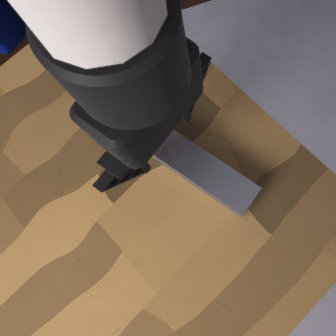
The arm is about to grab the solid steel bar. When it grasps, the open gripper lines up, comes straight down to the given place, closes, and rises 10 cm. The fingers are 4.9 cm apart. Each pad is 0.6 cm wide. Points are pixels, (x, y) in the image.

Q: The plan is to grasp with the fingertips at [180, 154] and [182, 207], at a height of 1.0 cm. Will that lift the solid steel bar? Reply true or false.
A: false
